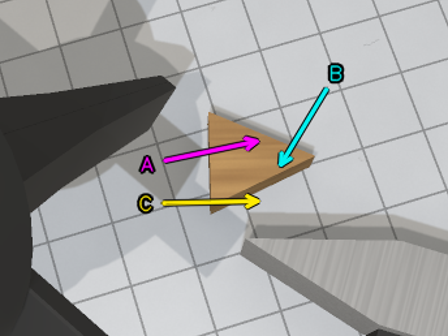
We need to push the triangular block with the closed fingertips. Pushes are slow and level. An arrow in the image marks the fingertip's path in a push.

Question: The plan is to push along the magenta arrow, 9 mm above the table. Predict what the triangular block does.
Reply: It slides, and turns clockwise by about 40° (seen from above).

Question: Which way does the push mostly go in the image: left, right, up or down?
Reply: right

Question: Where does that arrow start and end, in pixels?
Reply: From (165, 160) to (256, 141)
